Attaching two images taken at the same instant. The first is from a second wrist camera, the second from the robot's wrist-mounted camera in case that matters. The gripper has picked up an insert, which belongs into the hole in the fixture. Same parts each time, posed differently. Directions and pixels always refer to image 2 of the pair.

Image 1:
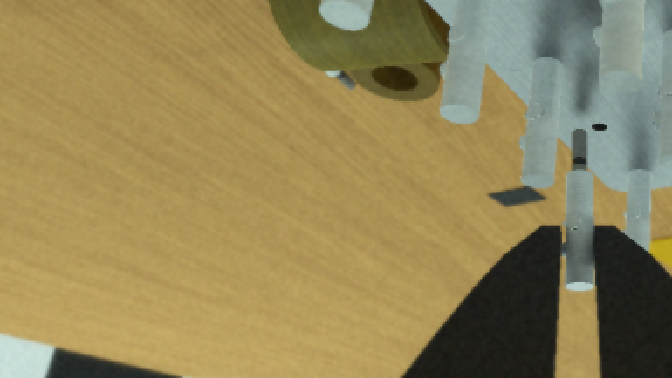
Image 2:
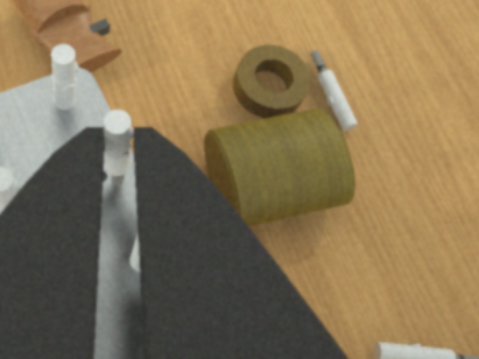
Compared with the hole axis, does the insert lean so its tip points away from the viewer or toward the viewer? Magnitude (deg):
Away, 1 deg
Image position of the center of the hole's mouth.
(101, 176)
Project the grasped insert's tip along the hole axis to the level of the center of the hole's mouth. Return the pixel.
(117, 184)
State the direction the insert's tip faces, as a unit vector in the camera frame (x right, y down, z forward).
[0.00, 0.44, 0.90]
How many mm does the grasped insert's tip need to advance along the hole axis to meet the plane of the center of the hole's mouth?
2.9 mm

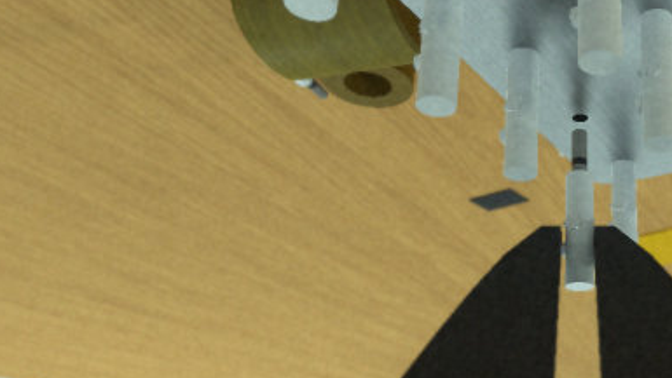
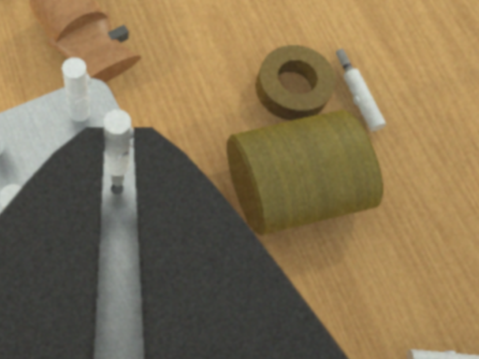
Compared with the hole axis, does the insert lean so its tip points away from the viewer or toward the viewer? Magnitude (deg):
0 deg
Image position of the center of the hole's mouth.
(117, 188)
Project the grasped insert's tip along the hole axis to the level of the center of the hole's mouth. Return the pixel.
(117, 184)
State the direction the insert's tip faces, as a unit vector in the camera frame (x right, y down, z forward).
[0.00, 0.44, 0.90]
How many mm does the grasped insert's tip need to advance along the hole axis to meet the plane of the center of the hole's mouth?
3.0 mm

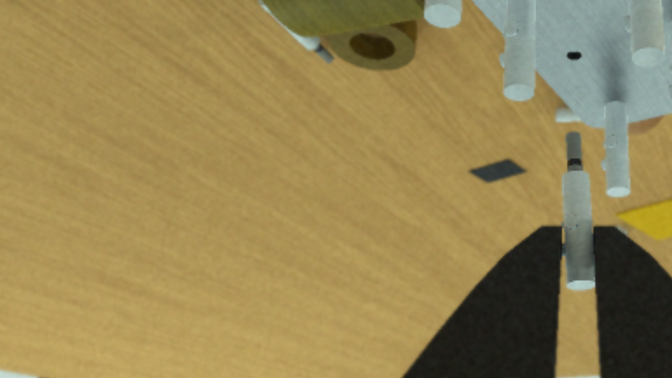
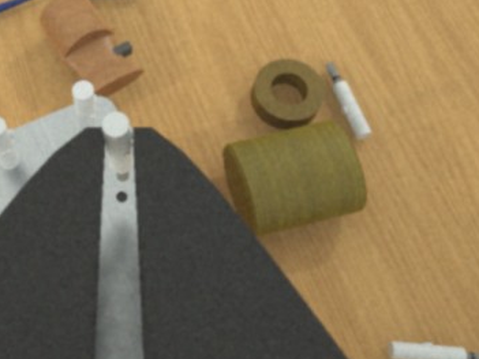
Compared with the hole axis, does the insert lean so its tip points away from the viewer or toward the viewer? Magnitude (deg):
Away, 2 deg
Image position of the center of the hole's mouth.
(121, 196)
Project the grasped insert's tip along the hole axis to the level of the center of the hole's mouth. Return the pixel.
(123, 202)
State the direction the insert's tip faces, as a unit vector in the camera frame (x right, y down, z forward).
[0.05, 0.39, 0.92]
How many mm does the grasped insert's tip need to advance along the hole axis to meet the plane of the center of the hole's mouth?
23.4 mm

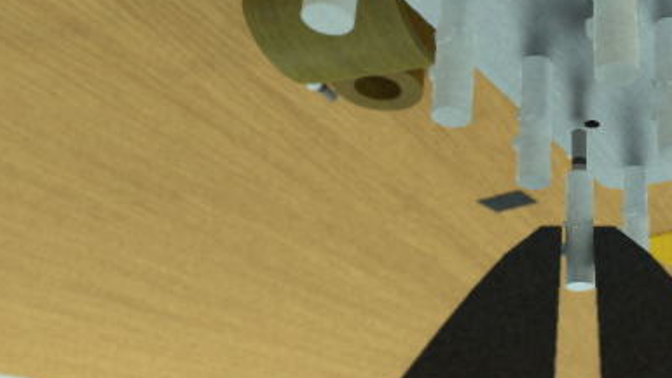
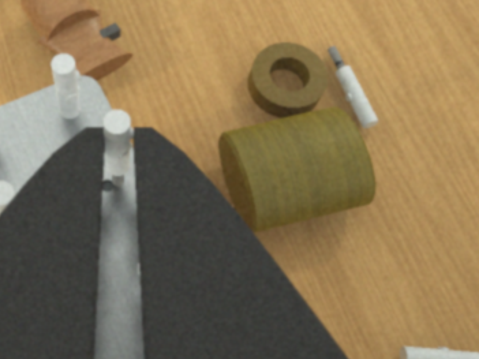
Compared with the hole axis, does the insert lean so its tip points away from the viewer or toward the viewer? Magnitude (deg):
0 deg
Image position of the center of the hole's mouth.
(107, 185)
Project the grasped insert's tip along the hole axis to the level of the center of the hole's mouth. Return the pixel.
(118, 182)
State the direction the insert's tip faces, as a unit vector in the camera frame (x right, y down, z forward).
[0.01, 0.44, 0.90]
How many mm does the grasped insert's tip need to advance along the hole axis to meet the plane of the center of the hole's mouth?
1.6 mm

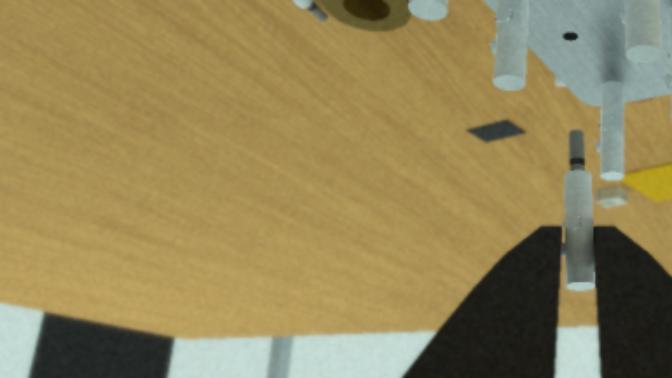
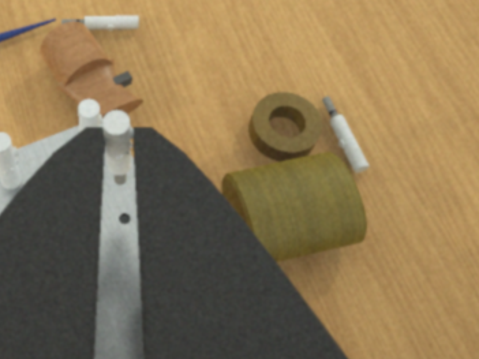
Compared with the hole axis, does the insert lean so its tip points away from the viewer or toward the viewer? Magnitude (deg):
Away, 5 deg
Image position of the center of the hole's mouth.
(124, 218)
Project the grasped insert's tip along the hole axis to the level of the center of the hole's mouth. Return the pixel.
(118, 212)
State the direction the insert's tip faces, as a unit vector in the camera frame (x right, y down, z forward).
[0.03, 0.42, 0.91]
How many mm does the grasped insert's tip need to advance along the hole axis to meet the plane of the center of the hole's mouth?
24.3 mm
